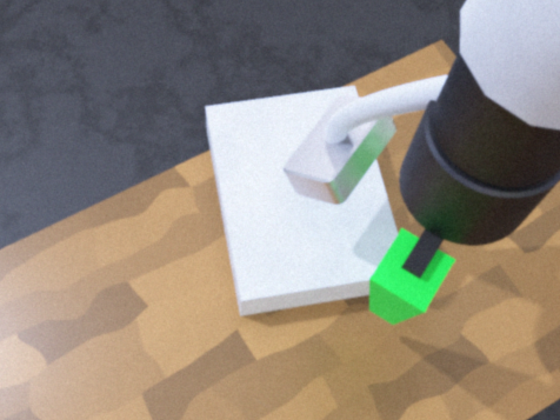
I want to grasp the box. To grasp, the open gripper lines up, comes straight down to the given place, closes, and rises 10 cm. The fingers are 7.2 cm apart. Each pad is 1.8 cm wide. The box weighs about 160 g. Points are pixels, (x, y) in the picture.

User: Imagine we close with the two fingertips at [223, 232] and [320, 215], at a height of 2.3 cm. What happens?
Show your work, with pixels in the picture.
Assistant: Way in: a finger hits the box at [325, 220].
Answer: A finger hits the box on the way in.
